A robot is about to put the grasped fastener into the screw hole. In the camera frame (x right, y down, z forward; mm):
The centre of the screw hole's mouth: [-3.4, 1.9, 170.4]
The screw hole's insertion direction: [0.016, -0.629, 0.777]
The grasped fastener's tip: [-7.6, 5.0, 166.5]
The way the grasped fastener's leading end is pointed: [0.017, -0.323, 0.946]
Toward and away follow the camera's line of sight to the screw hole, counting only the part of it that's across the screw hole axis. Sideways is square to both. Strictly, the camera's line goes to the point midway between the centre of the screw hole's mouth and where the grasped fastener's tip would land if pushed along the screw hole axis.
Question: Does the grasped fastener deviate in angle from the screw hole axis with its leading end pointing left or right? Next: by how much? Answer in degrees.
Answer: 1° right
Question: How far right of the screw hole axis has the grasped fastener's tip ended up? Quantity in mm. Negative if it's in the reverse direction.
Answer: -4.0
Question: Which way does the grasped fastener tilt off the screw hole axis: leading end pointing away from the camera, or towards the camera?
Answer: away
